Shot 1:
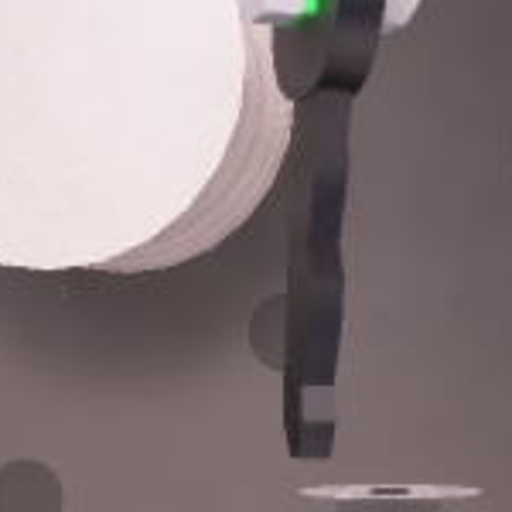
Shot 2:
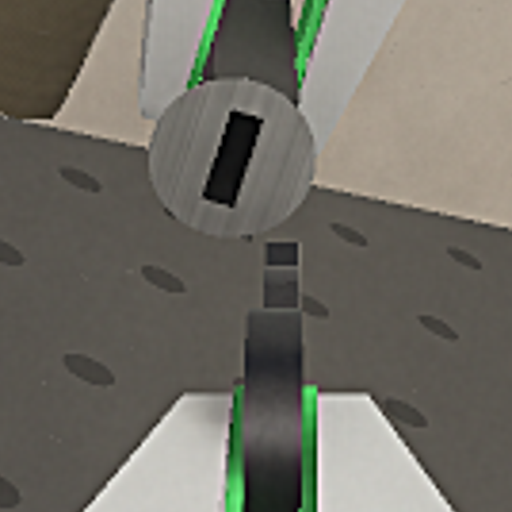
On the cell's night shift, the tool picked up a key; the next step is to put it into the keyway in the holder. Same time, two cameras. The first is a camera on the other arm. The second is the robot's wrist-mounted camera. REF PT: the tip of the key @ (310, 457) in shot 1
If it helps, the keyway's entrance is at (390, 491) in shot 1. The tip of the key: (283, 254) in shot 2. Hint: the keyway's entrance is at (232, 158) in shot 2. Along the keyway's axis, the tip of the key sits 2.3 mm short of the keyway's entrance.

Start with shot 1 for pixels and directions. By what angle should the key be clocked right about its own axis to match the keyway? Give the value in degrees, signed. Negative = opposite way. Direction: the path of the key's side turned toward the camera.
-19
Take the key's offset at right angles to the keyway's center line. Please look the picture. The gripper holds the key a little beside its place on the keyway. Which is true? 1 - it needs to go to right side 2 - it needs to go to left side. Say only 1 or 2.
1
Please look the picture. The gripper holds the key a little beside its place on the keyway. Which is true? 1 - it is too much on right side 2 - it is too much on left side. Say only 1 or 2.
2
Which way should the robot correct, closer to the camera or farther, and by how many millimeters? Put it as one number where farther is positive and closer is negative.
-6.2 mm
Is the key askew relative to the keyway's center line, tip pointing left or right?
Left
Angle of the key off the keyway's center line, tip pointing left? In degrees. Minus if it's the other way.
2
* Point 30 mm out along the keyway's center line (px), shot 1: (389, 97)
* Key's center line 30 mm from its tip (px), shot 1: (323, 79)
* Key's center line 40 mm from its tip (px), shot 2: (275, 478)
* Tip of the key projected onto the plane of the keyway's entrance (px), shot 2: (282, 243)
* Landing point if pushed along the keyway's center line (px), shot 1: (310, 486)
